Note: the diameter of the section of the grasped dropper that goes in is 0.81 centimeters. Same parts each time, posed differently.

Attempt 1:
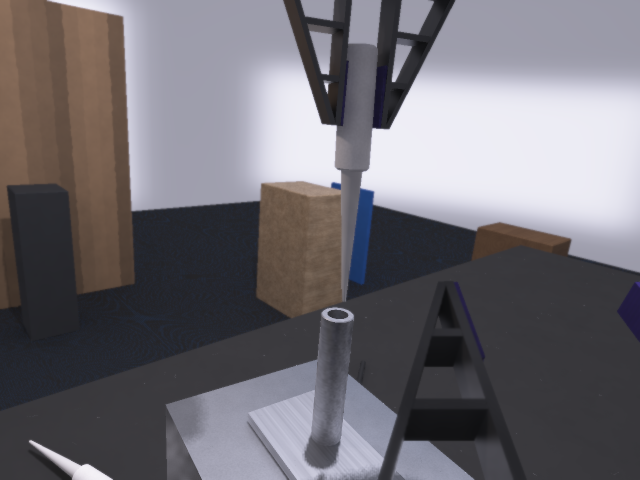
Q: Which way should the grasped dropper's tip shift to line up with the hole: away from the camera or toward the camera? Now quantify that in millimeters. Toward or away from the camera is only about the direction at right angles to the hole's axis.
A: Away, 7.2 mm
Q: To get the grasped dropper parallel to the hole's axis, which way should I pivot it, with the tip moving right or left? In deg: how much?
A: Left, 2°
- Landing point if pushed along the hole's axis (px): [341, 322]
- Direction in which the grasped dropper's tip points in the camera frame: [-0.04, 0.96, 0.28]

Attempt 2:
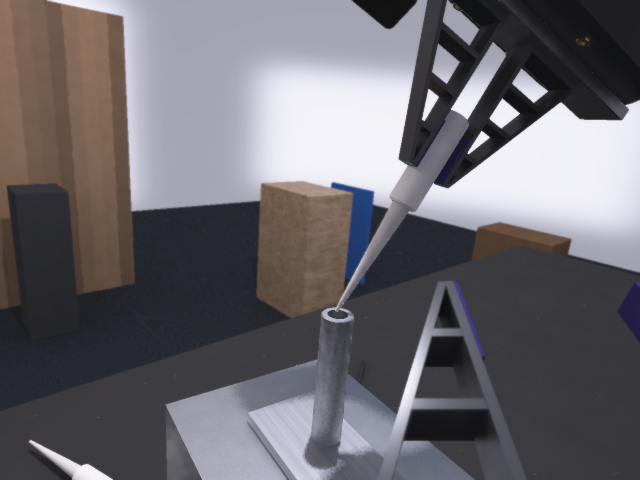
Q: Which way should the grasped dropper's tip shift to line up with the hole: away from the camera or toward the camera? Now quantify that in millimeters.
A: Toward, 2.0 mm
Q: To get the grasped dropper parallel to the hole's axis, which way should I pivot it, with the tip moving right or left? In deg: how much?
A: Right, 26°
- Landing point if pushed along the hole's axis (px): [336, 312]
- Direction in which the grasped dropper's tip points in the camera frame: [-0.51, 0.85, 0.11]

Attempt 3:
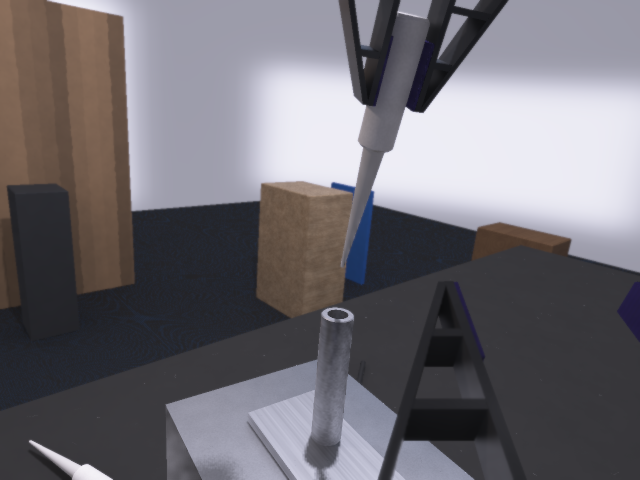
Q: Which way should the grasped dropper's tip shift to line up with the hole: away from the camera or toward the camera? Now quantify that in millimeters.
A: Toward, 1.8 mm
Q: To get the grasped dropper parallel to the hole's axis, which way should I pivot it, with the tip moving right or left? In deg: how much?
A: Right, 8°
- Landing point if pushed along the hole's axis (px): [337, 312]
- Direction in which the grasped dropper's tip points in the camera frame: [-0.19, 0.84, 0.52]

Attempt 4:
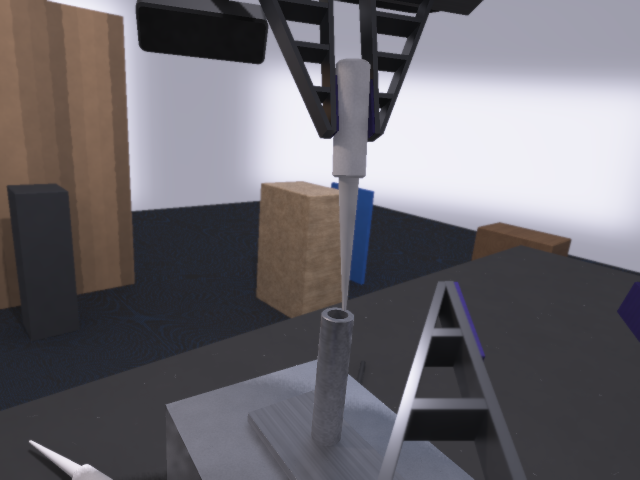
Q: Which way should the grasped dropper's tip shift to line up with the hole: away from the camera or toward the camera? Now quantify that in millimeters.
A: Away, 8.8 mm
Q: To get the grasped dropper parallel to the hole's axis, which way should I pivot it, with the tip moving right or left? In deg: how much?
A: Left, 4°
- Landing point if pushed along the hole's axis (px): [342, 324]
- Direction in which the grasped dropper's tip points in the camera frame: [-0.02, 0.99, 0.15]

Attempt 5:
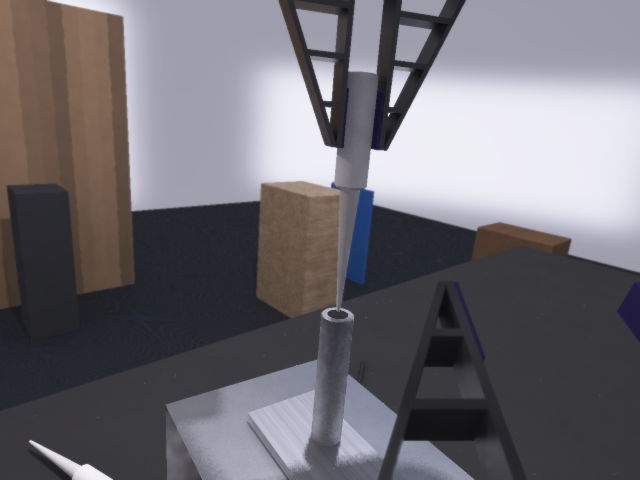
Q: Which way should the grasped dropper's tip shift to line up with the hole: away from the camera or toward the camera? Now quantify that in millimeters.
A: 0.0 mm
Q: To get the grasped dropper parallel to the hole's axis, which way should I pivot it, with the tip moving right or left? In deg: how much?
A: 0°
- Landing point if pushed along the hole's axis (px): [337, 314]
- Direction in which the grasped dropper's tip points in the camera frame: [-0.08, 0.96, 0.27]

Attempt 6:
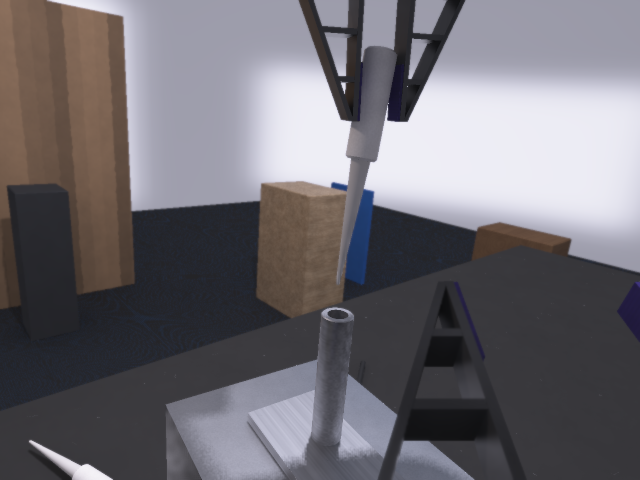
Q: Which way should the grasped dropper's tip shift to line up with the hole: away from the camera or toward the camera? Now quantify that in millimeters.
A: Toward, 3.3 mm
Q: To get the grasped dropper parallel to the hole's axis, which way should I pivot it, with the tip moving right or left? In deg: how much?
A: Right, 5°
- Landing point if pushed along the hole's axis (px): [335, 310]
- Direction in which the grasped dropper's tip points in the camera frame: [-0.17, 0.97, 0.19]

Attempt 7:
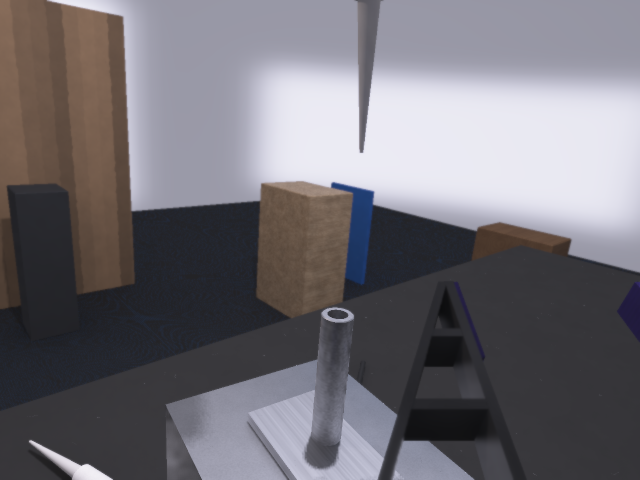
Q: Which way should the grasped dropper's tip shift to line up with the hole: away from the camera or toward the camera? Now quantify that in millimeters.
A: Toward, 2.8 mm
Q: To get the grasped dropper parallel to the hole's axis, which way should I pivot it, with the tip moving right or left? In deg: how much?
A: Left, 3°
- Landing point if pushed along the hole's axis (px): [345, 312]
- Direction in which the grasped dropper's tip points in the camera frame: [-0.02, 0.94, 0.35]

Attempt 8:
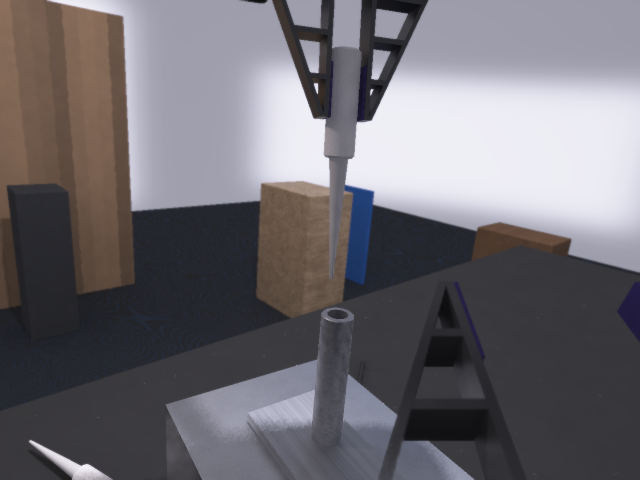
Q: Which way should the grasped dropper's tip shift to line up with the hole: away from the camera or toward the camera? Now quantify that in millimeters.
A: Toward, 11.3 mm
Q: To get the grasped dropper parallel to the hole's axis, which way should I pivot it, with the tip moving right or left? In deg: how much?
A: Left, 2°
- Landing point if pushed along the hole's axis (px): [329, 302]
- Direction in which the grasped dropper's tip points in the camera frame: [-0.05, 0.97, 0.22]
